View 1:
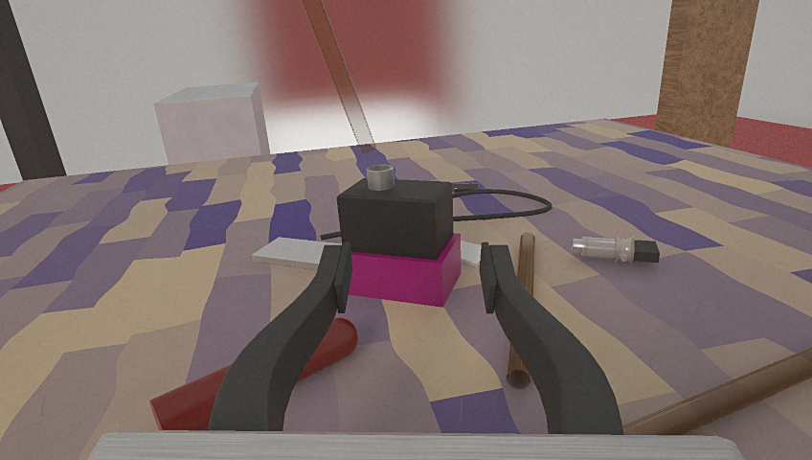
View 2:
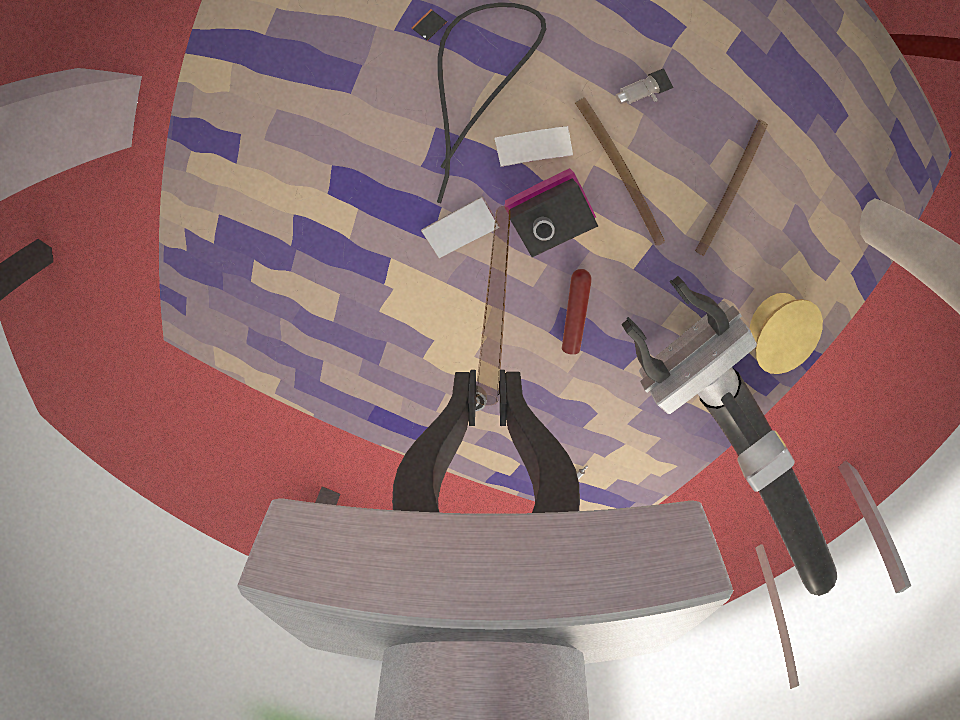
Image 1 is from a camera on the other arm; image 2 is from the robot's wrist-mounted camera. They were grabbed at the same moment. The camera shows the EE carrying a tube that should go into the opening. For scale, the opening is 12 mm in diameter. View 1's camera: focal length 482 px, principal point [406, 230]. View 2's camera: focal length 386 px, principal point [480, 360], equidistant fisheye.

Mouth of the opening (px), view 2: [544, 230]
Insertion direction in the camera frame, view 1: [0.06, 0.92, 0.38]
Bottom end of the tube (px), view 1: [368, 149]
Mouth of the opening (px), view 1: [379, 167]
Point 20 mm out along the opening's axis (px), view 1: [377, 132]
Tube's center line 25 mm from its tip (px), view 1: [354, 112]
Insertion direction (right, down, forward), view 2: [0.08, -0.59, 0.80]

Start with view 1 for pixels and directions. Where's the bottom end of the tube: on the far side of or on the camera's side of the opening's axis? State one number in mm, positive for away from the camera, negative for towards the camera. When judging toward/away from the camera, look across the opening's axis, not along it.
32
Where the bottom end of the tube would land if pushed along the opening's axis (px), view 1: [369, 155]
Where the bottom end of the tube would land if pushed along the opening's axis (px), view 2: [503, 210]
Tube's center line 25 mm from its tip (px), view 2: [501, 232]

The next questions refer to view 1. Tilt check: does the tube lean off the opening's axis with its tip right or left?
Right

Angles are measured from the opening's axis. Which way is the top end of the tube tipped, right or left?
It's tipped left.
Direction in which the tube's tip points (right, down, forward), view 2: [0.09, -0.81, 0.58]
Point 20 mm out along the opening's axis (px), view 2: [546, 239]

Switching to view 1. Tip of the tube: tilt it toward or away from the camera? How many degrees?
Toward, 10.0°

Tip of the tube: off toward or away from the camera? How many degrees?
Away, 10.0°
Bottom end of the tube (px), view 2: [503, 212]

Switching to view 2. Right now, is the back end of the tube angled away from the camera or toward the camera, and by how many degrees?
Away from the camera, 17.7 degrees

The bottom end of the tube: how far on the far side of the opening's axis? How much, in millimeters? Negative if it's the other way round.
-17

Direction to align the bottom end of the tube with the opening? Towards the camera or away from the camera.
Away
